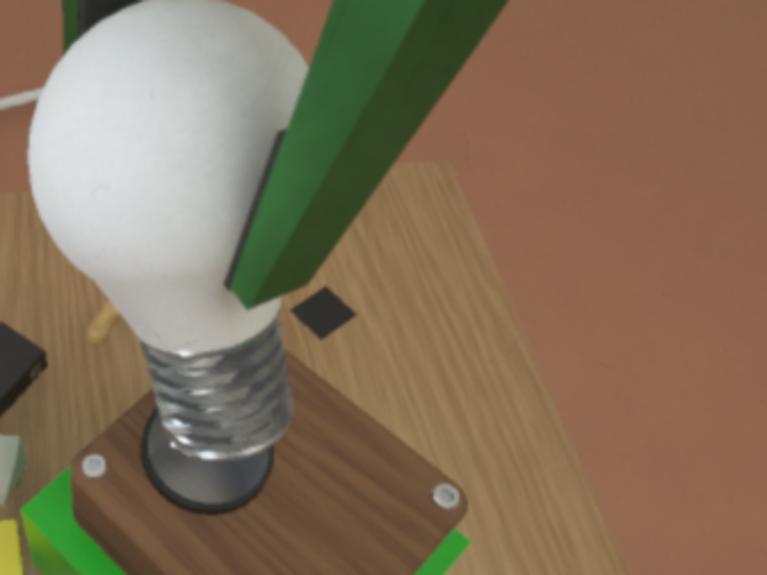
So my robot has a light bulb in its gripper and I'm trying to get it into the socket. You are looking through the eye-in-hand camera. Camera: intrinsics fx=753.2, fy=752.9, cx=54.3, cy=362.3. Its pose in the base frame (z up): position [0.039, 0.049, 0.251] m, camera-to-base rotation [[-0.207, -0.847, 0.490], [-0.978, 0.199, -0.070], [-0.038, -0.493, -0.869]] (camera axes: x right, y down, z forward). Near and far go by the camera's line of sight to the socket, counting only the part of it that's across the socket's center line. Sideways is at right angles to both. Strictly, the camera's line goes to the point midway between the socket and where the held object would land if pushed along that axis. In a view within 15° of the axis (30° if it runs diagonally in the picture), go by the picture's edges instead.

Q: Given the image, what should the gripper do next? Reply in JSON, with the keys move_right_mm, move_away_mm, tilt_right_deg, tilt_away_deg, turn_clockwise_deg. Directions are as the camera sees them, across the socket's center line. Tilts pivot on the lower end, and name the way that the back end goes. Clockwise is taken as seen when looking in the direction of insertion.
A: {"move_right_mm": -1.9, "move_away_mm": 2.9, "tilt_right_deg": 23, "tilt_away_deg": -19, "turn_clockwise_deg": 0}
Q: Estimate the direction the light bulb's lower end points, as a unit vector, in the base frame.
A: [-0.47, -0.15, -0.87]
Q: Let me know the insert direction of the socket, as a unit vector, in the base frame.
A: [0.00, 0.00, -1.00]
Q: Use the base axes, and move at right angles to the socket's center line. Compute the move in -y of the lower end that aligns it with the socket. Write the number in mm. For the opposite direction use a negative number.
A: 0.1
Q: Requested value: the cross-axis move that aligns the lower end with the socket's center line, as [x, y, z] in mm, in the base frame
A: [3.5, -0.1, 0.0]
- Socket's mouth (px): (207, 446)
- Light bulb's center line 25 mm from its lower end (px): (205, 315)
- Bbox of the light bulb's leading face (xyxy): [168, 383, 288, 461]
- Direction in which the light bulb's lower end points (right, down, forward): [0.27, 0.80, 0.53]
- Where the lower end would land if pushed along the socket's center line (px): (212, 460)
